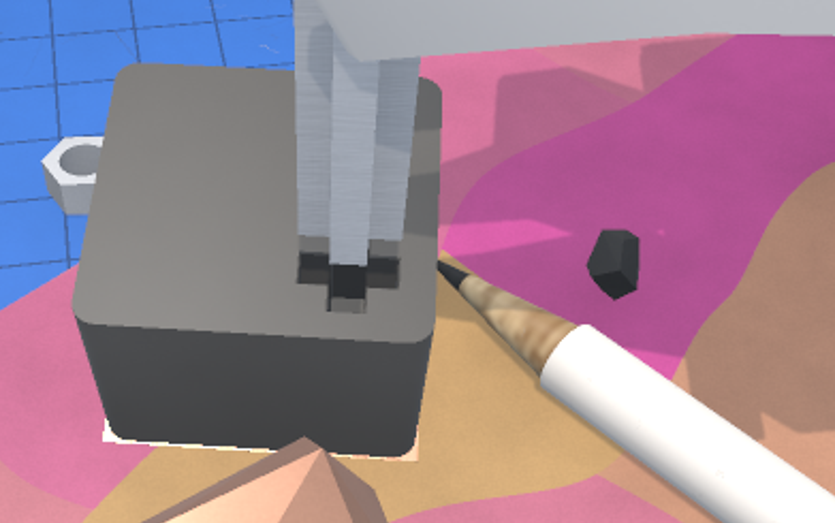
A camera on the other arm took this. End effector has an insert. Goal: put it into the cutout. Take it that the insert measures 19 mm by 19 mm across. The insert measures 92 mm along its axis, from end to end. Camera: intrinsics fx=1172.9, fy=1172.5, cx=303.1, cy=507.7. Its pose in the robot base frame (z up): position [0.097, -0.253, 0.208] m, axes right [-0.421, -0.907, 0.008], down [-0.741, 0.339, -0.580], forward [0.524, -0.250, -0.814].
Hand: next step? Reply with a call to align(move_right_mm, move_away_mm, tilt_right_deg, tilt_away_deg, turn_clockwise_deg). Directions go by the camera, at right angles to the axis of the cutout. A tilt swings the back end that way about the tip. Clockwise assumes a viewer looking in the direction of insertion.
align(0.0, 0.0, 0, 0, 0)
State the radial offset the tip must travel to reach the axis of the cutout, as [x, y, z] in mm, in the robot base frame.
[0.0, 0.0, 0.0]
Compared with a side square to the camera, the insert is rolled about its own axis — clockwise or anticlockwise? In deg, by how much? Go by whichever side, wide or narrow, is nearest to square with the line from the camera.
Clockwise, 1 deg
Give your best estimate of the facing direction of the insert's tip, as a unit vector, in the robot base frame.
[0.14, -0.08, -0.99]
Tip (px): (350, 226)
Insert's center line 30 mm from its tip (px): (356, 105)
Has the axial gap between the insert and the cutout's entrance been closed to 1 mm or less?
No
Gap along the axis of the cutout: 13.3 mm
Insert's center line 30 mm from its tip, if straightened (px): (356, 106)
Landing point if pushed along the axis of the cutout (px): (348, 270)
